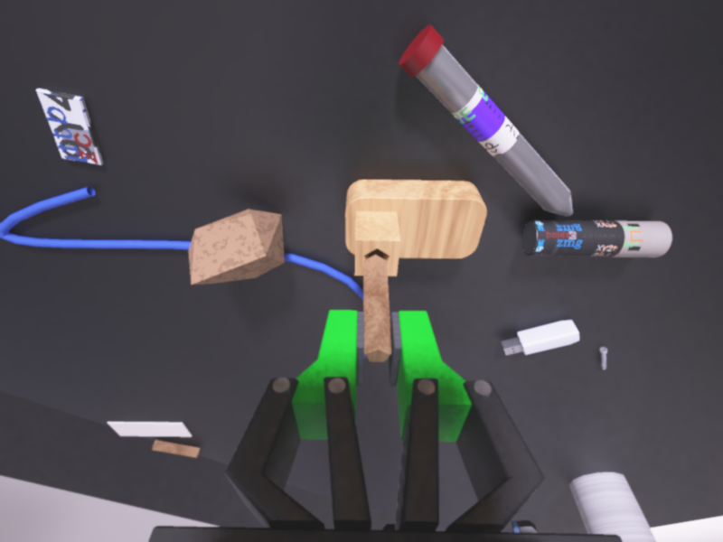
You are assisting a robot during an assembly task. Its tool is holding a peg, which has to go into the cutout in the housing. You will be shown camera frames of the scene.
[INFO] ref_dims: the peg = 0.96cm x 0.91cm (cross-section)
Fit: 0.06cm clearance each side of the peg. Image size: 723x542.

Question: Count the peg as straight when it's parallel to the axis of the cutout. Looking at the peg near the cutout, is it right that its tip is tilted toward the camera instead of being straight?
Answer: Yes

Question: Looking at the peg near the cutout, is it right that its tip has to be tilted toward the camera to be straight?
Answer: No
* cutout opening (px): [376, 258]
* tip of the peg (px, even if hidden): [375, 262]
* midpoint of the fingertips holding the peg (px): [376, 332]
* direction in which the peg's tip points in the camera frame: [0.01, -0.73, 0.68]
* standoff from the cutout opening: 1 mm
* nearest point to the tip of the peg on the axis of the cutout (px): [376, 261]
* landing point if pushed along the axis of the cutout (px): [375, 260]
